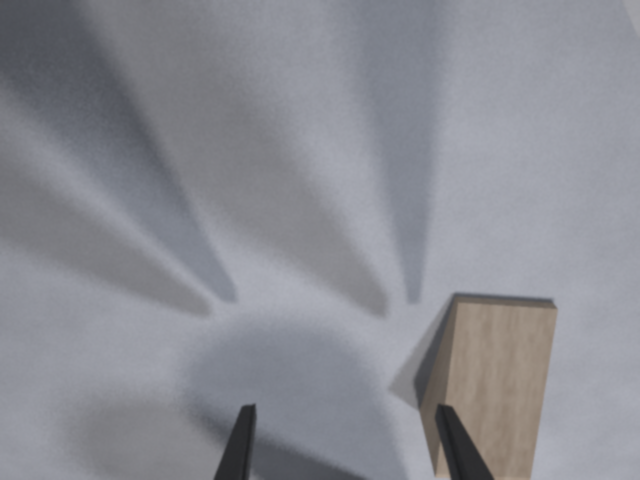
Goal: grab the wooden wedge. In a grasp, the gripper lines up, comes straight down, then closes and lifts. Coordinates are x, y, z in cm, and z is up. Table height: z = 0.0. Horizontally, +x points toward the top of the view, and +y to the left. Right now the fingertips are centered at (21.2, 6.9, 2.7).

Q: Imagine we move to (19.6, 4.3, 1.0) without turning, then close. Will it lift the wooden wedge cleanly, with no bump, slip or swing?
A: No

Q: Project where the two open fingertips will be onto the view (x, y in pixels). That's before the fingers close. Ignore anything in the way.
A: (343, 398) and (494, 398)

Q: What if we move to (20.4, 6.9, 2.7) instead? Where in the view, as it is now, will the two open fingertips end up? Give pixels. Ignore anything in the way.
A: (258, 427) and (432, 427)
